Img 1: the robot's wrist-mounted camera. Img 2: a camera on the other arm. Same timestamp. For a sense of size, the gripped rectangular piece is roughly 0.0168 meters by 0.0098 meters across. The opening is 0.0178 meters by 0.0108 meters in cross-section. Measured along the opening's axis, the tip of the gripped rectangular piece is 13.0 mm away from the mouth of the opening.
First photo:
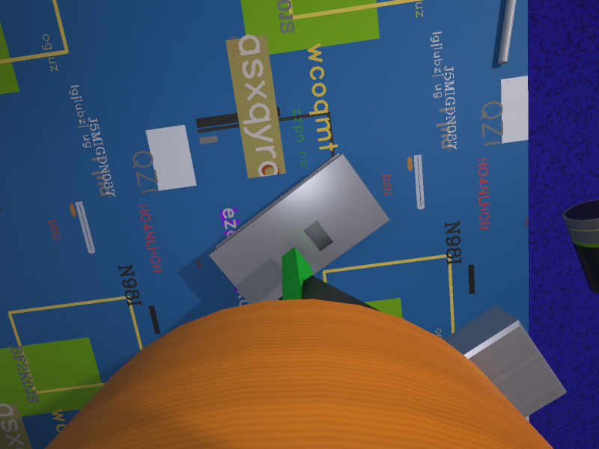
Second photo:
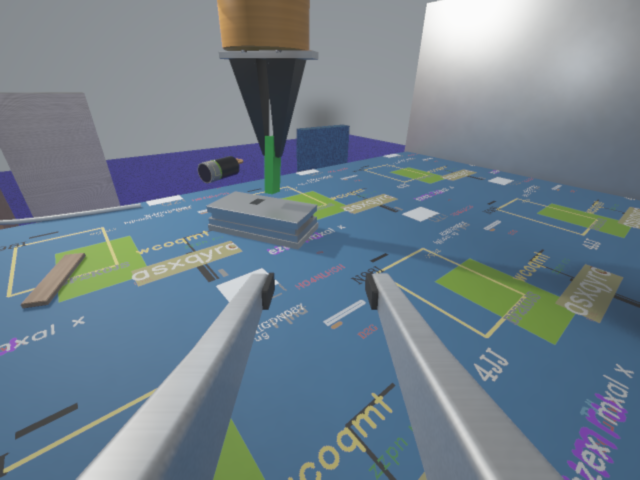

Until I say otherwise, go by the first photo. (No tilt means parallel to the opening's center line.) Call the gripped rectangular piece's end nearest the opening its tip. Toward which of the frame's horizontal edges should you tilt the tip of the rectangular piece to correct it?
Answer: Toward the bottom edge
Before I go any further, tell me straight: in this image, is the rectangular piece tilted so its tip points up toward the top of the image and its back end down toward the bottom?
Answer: Yes
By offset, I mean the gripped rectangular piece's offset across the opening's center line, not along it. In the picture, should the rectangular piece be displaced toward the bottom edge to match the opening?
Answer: No
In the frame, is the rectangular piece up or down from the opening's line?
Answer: It's down from the line in the frame.
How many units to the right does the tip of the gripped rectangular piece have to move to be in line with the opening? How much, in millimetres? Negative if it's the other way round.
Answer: 14.0
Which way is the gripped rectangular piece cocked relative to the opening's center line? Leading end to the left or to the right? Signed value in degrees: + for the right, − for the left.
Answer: -4
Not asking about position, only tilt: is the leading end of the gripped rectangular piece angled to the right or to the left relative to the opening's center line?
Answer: Left
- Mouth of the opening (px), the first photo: (318, 236)
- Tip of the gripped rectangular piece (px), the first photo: (296, 261)
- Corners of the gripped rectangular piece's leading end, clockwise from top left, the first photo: (281, 256), (294, 246), (311, 266), (298, 276)
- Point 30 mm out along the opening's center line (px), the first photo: (322, 247)
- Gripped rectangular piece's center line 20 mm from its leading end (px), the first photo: (298, 276)
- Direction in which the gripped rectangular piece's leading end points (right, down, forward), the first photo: [-0.06, -0.27, 0.96]
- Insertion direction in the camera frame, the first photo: [0.00, -0.17, 0.99]
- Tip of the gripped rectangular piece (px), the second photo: (272, 192)
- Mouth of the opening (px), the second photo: (257, 201)
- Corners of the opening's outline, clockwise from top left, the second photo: (248, 203), (257, 198), (265, 199), (257, 205)
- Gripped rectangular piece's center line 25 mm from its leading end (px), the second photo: (272, 169)
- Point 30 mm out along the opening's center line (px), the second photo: (255, 175)
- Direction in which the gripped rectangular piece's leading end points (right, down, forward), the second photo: [-0.08, 0.93, 0.37]
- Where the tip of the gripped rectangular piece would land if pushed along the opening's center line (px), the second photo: (273, 203)
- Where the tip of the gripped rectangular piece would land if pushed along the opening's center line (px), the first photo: (296, 255)
